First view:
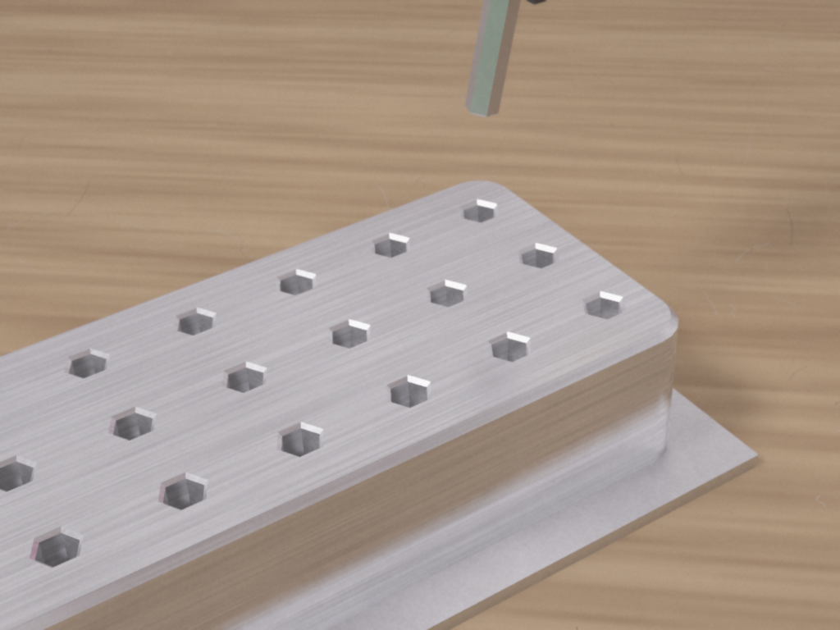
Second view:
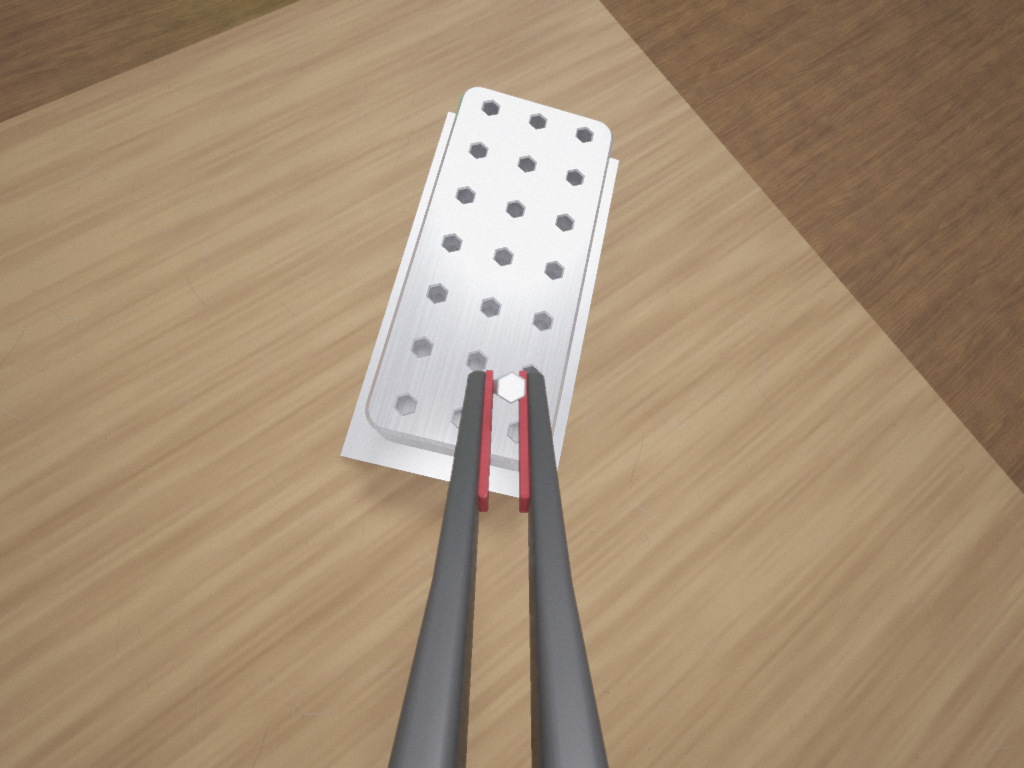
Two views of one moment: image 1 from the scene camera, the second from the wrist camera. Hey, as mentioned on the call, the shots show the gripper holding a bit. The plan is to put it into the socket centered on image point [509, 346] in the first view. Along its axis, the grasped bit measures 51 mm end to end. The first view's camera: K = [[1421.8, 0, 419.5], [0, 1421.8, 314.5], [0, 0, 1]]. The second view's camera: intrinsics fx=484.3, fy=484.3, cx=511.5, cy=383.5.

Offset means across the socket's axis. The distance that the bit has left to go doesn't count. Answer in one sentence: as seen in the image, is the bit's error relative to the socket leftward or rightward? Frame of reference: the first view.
Its error is leftward.
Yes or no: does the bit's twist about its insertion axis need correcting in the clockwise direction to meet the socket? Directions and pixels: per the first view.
Yes
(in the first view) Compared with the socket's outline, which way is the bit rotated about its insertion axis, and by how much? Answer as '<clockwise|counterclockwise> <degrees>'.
counterclockwise 12
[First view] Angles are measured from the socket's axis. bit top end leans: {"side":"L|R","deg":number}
{"side":"R","deg":11}
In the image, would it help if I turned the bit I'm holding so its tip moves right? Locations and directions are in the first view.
Yes
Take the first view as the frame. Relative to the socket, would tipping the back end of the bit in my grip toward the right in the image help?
No
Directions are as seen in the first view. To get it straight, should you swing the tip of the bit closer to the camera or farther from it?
farther
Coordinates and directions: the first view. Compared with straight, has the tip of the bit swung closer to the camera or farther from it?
closer
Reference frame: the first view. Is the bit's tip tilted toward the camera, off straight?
Yes.
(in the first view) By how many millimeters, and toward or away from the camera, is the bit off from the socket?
35.7 mm away from the camera.
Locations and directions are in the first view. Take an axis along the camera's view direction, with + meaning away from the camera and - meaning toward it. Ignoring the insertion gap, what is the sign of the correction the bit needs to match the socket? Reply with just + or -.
-
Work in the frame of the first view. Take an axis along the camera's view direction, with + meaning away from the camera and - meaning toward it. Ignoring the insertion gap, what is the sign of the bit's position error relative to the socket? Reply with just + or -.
+
